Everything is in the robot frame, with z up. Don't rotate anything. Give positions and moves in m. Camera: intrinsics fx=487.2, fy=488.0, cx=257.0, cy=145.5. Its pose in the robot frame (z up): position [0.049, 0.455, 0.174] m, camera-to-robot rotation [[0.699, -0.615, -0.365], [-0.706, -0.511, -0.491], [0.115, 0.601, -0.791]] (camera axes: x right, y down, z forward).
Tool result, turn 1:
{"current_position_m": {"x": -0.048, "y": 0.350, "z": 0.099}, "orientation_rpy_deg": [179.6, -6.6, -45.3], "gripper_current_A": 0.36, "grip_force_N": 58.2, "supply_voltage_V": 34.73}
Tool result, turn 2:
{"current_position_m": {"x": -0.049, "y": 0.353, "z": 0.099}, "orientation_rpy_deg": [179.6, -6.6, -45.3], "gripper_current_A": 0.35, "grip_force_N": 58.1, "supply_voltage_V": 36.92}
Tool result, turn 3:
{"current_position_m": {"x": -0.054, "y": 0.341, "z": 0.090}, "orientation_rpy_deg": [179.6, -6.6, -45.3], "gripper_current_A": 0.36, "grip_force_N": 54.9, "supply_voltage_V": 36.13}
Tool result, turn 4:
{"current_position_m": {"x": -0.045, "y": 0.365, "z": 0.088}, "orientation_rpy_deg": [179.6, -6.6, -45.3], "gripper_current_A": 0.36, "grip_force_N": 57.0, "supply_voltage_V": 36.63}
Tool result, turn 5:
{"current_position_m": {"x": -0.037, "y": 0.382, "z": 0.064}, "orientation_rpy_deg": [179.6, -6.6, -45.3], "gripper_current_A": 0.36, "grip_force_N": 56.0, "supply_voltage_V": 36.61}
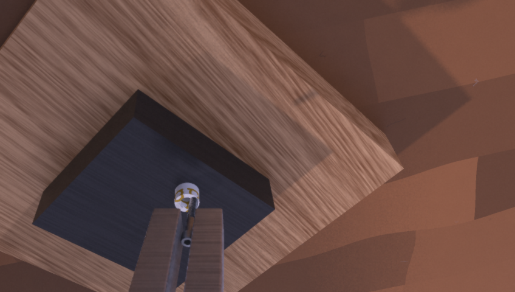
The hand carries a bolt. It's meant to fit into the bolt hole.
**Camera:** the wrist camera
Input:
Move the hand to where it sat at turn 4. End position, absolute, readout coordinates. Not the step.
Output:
{"x": -0.045, "y": 0.365, "z": 0.088}
